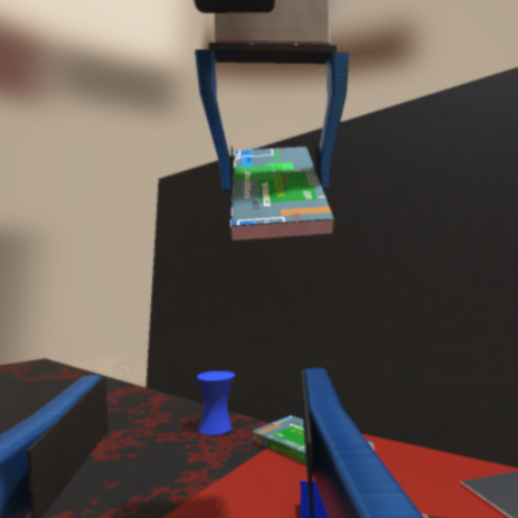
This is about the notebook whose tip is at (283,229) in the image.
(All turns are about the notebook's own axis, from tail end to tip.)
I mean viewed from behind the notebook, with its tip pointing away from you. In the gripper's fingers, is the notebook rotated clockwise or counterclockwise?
Clockwise
